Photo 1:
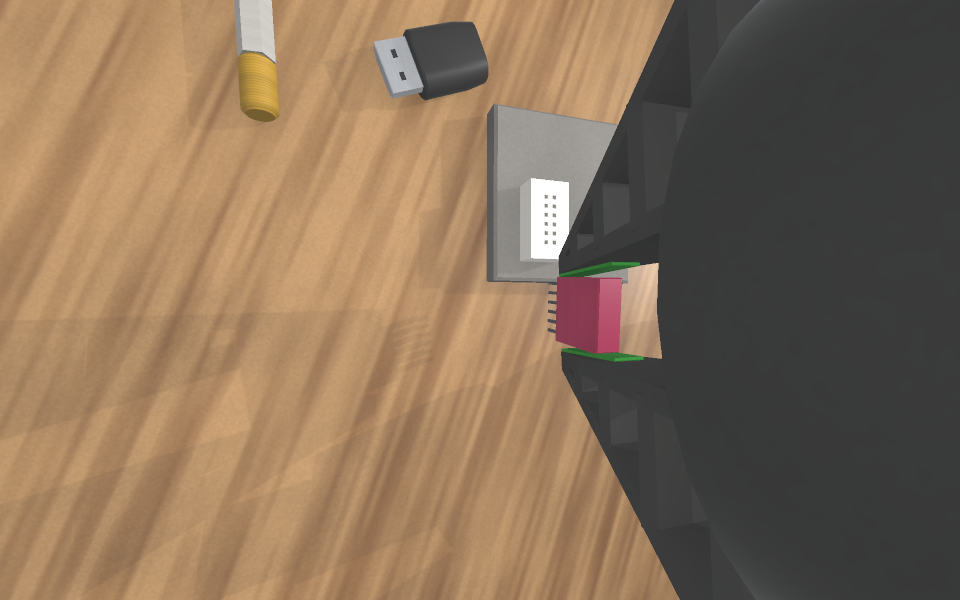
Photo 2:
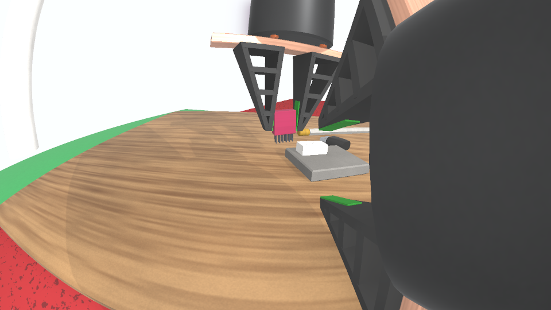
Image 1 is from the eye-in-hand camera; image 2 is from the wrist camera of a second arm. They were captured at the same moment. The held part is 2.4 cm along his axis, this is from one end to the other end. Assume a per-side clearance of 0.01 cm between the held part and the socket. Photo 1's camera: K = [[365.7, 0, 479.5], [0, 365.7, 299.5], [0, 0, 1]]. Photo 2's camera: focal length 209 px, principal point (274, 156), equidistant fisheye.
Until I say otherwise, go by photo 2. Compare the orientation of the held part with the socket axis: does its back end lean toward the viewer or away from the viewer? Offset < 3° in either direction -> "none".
Toward
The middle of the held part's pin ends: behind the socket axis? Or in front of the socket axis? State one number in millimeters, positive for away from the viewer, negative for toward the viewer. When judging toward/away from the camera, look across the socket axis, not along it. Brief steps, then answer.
Photo 2: tip at (283, 141), socket at (312, 143)
Photo 1: tip at (553, 306), socket at (550, 219)
Let g be the gap along the axis, d the offset away from photo 2's camera, and s the offset to the right in photo 2
s ≈ -21.8 mm
In photo 2 it looks -1.4 mm out along the axis: 0.96 g + 0.28 d + 0.02 s = -1.4
In photo 1 it looks 21.7 mm across the axis (down is positive): -0.8 d - 0.6 s = 21.7
Solving: g = 2.1 mm, d = -10.8 mm
Final answer: -10.8
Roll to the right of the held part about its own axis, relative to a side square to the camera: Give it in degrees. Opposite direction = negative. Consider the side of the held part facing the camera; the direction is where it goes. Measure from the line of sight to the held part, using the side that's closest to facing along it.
22
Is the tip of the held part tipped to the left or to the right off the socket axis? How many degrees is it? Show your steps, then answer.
Tip at (283, 141)
20 mm back along its center line: (283, 115)
If it were straight, that would be at (285, 114)
The difference has a component of 1.6 px to the left
At about 1.41 px/mm, that's 1.6 / 1.41 = 1.1 mm
Its back end leans asin(1.1 / 20) = 3° that way, so its tip points to the right
Final answer: 3° right
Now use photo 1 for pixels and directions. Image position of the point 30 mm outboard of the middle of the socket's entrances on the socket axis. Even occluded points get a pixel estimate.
(620, 186)
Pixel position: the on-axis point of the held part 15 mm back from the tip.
(585, 311)
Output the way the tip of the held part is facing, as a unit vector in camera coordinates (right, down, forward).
[-0.32, -0.07, 0.95]
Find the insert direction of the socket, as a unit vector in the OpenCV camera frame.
[-0.29, 0.01, 0.96]
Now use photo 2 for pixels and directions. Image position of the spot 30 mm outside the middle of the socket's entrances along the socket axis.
(316, 105)
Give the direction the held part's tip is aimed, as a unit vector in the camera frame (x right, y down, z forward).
[0.01, 0.91, 0.41]
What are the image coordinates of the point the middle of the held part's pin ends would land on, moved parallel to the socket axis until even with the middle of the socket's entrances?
(283, 144)
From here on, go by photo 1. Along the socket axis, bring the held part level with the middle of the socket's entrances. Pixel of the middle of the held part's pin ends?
(549, 306)
